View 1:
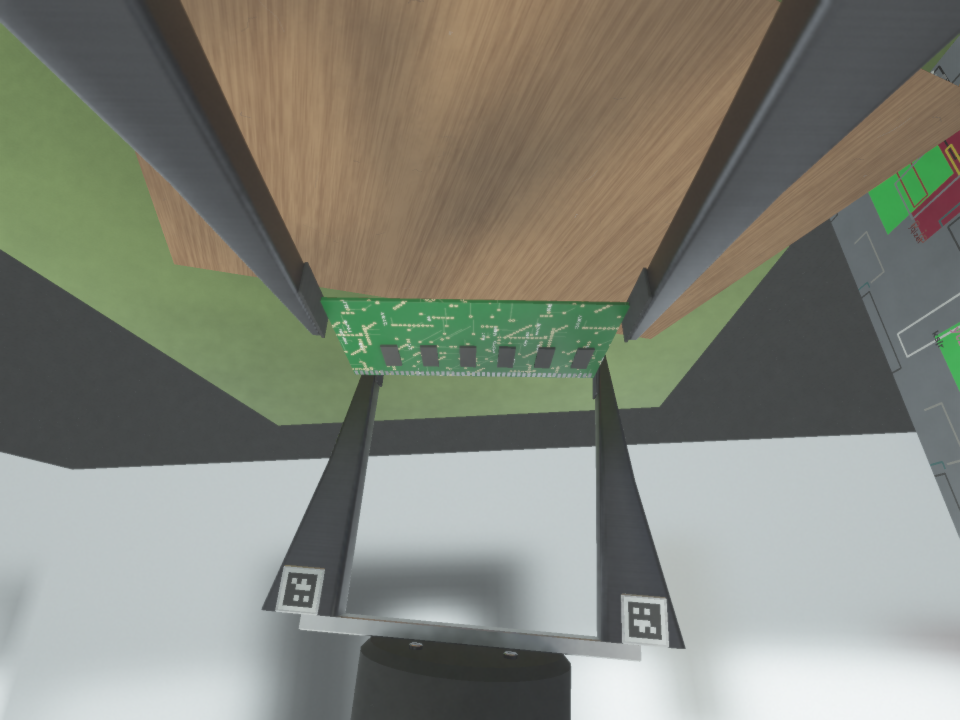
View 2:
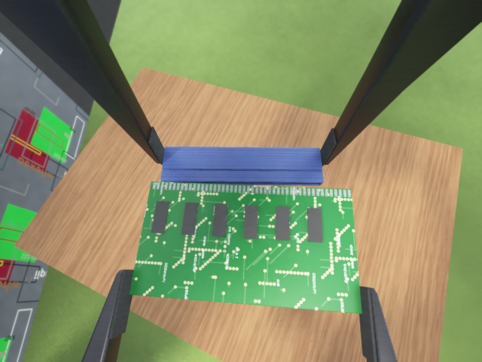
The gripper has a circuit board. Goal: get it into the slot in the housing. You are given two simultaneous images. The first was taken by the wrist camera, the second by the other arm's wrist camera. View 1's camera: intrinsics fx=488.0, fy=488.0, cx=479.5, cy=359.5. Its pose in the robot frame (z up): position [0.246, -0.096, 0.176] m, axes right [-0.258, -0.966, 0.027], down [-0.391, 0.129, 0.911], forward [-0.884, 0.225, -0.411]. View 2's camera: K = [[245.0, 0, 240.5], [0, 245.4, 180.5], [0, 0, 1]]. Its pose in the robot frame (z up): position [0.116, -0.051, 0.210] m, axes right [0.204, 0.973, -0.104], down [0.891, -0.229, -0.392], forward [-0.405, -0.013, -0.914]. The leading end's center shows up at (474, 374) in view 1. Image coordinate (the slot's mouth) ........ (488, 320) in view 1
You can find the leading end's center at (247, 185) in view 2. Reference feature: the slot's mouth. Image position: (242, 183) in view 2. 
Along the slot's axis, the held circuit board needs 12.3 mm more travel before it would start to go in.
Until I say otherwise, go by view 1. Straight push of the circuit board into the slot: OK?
No. Swing the circuit board's tail end 3 deg to the left, pivoting on its leading end. Turn it 4 deg clockwise, as seen from its tail end. Shift the circuit board 7 mm to the right and 33 mm away from the viewer. Then slide it straight in.

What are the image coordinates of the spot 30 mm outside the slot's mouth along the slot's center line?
(486, 279)

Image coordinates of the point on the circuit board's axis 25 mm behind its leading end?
(475, 343)

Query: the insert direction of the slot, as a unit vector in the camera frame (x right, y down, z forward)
[0.04, 0.47, 0.88]

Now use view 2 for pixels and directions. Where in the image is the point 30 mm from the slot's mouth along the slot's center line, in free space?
(241, 232)

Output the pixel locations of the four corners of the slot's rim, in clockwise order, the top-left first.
(165, 181), (318, 183), (316, 184), (167, 183)

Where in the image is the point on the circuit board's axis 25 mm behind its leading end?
(244, 238)

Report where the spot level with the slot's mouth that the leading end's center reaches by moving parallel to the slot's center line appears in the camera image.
(247, 161)

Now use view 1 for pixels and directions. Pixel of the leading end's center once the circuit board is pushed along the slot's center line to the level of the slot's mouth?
(476, 387)

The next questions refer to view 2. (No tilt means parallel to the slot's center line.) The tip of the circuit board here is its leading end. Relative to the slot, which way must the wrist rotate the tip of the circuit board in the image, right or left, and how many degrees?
Left, 3 degrees

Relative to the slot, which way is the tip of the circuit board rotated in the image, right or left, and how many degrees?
Right, 3 degrees

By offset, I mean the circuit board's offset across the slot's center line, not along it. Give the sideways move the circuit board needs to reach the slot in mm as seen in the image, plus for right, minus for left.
-3 mm

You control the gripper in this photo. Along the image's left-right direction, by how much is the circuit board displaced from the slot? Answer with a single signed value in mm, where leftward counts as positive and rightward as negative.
-3 mm
